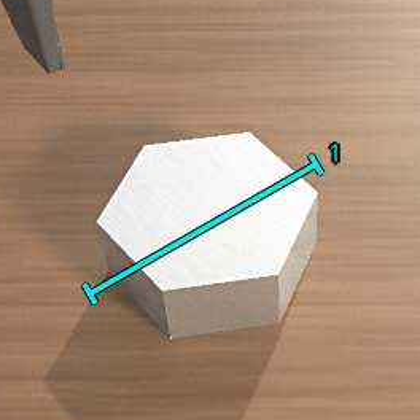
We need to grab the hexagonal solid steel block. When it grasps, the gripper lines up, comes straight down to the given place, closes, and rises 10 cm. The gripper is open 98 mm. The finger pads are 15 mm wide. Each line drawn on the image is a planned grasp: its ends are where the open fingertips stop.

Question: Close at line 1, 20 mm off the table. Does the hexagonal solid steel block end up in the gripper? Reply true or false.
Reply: true
